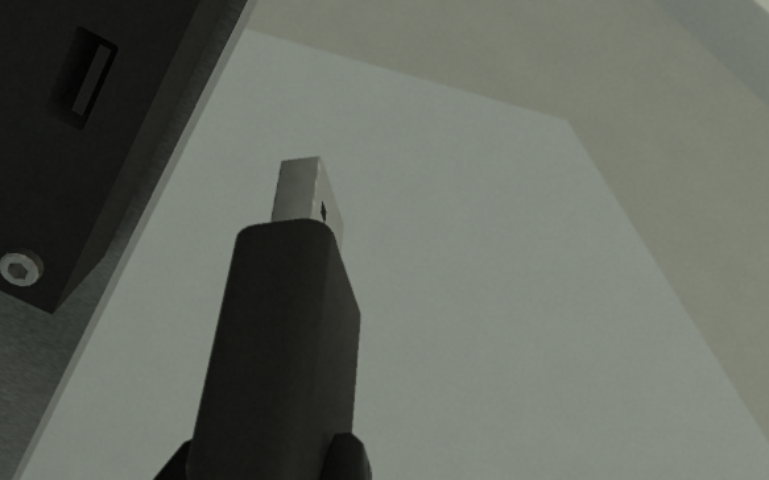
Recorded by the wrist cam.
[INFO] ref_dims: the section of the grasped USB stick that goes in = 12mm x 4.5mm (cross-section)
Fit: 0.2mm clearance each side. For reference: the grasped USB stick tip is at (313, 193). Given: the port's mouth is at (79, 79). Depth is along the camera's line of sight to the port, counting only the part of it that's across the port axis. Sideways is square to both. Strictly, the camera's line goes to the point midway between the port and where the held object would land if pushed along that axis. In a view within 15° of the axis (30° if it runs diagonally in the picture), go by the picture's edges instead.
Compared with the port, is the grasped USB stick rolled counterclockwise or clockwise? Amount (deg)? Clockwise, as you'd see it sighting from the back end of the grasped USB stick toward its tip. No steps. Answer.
Counterclockwise, 35°
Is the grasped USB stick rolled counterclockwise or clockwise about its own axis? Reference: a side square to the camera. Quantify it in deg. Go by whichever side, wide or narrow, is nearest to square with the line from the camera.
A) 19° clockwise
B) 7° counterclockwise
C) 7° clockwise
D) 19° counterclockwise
D
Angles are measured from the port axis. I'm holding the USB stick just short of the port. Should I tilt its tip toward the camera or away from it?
Away from the camera.
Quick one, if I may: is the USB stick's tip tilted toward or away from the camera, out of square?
Toward
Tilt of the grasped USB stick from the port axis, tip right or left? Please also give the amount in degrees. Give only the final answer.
Left, 18°
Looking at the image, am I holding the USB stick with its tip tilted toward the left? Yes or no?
Yes
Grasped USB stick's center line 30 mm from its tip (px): (279, 434)
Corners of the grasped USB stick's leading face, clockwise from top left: (280, 159), (321, 154), (344, 225), (306, 229)
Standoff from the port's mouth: 2.1 mm
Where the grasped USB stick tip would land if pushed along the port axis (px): (319, 184)
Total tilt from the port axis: 19°
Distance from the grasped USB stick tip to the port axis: 29.0 mm
